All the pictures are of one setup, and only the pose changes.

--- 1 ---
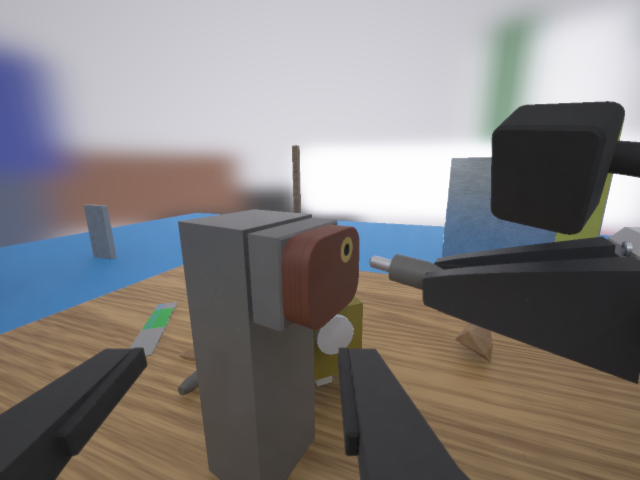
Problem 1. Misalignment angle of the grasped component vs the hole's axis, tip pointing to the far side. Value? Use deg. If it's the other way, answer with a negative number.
5

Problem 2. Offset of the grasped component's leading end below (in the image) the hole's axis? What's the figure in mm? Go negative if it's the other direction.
3.4

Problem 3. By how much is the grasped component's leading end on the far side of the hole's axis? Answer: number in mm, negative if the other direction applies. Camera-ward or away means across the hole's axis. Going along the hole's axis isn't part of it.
1.6
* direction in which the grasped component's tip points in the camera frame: [-0.79, -0.20, 0.58]

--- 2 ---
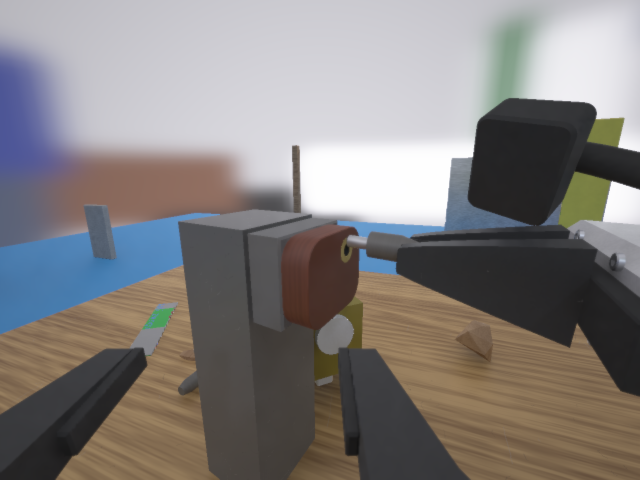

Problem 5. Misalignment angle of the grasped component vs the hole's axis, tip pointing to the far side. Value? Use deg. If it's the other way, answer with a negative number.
-3

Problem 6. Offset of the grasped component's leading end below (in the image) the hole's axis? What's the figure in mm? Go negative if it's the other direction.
-4.3

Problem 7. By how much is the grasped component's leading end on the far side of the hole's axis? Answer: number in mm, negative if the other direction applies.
-1.0
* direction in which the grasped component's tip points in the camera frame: [-0.88, -0.14, 0.46]

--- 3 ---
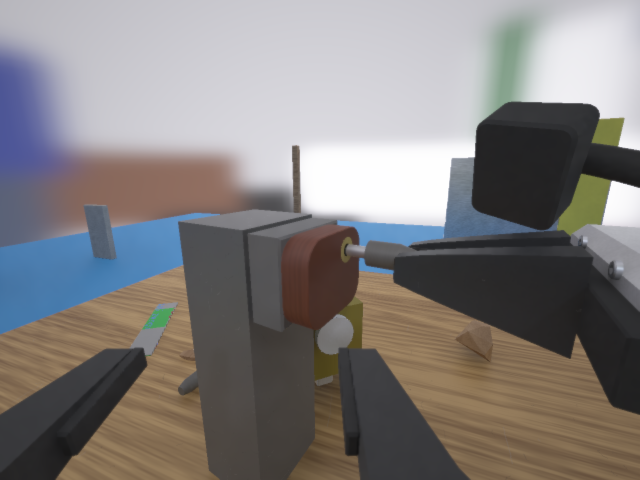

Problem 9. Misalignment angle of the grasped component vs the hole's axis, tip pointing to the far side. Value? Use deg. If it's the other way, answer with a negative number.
0

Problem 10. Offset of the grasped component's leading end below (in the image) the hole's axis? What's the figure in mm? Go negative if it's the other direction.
0.0

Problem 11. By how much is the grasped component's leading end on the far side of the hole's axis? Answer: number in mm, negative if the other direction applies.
0.0
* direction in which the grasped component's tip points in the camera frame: [-0.85, -0.12, 0.51]

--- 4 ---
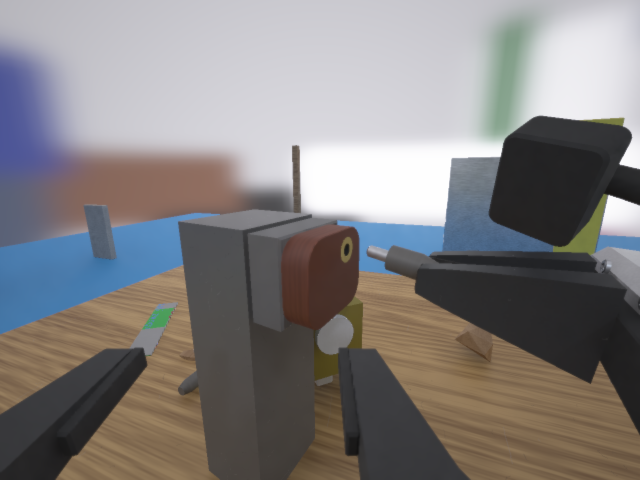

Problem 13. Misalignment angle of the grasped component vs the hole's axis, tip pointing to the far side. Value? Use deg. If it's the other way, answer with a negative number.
2

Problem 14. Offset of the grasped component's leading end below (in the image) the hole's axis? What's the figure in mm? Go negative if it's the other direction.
-1.1

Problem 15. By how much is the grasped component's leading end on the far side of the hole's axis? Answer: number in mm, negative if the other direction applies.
5.9
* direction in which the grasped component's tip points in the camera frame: [-0.81, -0.27, 0.53]

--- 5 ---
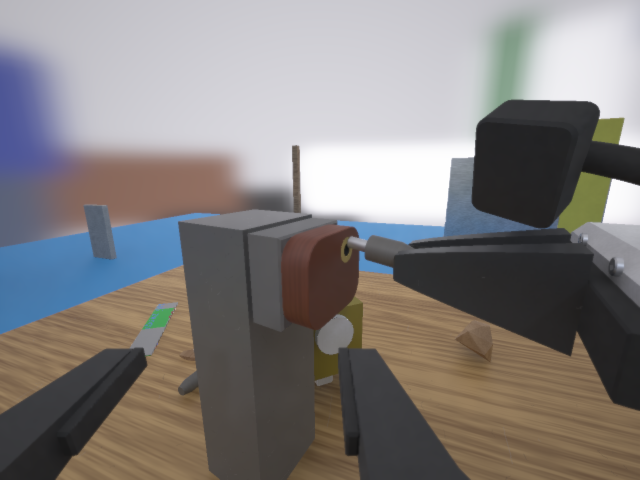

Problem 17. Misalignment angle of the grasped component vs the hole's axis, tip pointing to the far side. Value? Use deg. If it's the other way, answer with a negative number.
2

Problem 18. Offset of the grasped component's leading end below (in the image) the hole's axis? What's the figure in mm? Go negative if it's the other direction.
-3.8

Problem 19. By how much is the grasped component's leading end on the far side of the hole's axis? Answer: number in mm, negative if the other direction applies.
0.3
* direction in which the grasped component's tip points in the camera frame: [-0.81, -0.23, 0.53]
